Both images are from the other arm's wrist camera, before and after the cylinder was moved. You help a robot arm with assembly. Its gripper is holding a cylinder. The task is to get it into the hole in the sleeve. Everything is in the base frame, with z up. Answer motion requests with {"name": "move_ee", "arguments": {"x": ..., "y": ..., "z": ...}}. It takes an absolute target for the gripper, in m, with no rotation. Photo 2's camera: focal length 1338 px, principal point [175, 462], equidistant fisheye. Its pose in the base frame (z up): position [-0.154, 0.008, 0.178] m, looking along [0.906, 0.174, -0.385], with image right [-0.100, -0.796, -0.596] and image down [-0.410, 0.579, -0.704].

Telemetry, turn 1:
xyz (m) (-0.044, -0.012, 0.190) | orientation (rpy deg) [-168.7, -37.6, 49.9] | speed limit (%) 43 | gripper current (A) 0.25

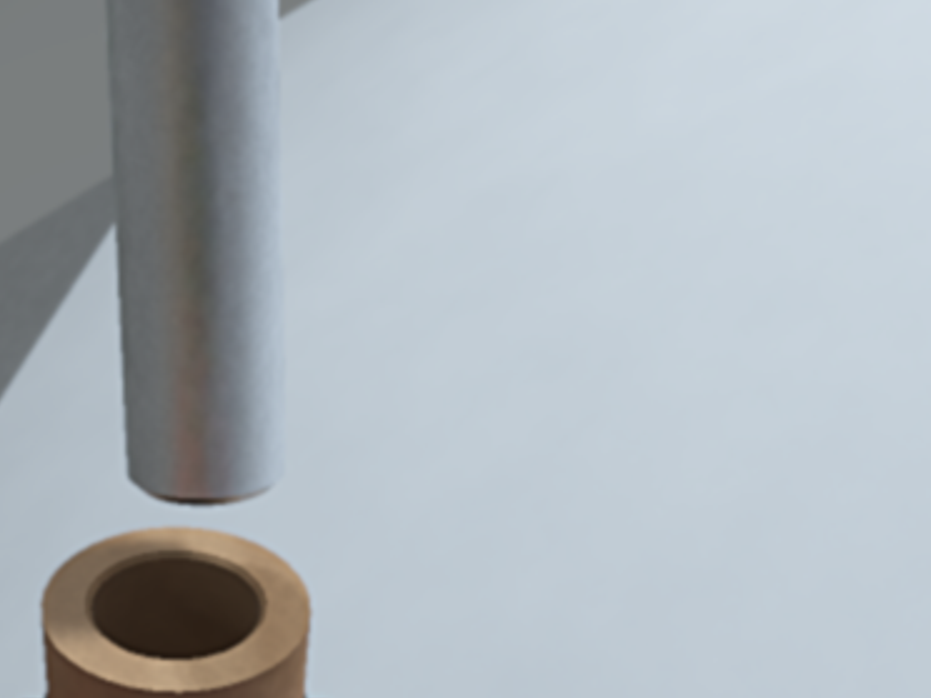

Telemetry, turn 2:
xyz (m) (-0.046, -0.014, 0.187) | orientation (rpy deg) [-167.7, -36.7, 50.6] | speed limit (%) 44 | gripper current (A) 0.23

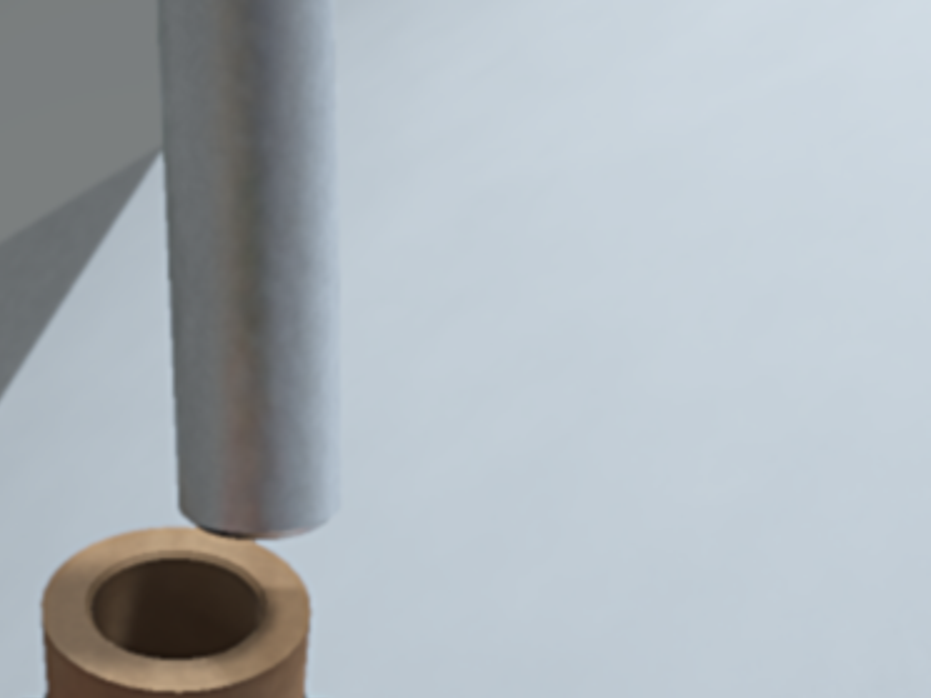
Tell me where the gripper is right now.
(-0.046, -0.014, 0.187)
